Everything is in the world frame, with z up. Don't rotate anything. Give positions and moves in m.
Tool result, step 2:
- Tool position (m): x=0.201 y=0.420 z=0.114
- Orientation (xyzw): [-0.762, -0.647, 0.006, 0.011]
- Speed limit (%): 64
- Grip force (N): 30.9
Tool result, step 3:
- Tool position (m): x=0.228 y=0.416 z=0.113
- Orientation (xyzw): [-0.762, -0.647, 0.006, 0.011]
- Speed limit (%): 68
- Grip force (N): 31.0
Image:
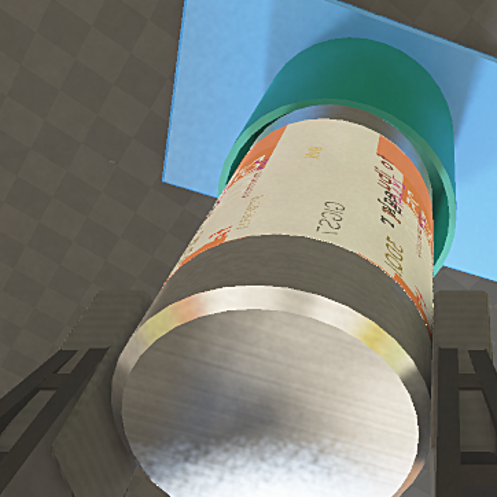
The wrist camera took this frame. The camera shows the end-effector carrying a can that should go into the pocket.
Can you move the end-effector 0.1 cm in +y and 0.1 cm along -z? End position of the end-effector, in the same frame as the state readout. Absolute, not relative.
x=0.228 y=0.417 z=0.112
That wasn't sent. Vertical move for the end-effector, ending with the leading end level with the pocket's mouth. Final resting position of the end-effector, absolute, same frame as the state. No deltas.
x=0.228 y=0.416 z=0.110
